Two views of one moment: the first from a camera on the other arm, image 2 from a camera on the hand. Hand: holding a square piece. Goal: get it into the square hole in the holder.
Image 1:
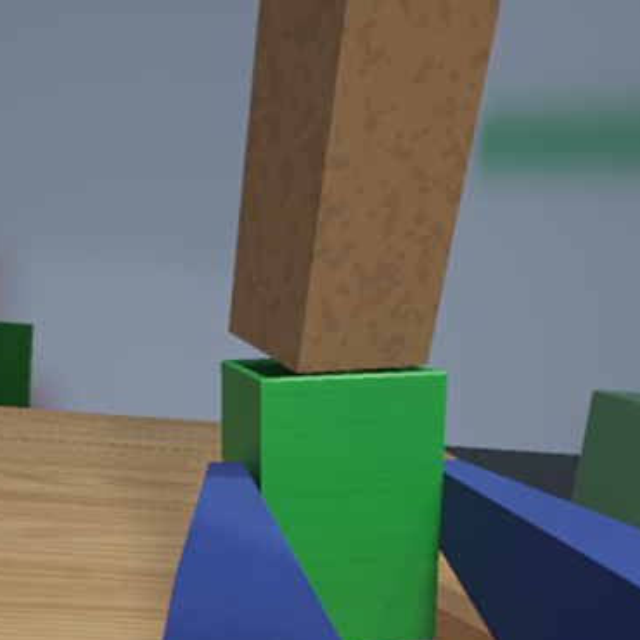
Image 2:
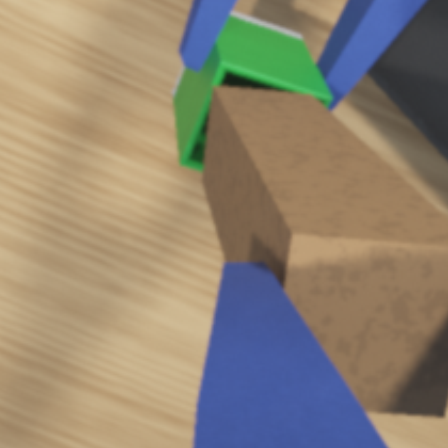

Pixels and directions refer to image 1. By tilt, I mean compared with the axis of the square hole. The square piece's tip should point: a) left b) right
b

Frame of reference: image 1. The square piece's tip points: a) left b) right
a

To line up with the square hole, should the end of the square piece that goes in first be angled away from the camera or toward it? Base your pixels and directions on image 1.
toward

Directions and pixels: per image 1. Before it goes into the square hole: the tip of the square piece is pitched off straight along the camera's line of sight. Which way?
Away from the lens

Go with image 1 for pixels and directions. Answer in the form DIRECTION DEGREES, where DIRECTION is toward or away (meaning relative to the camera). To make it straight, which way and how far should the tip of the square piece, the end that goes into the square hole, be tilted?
toward 10
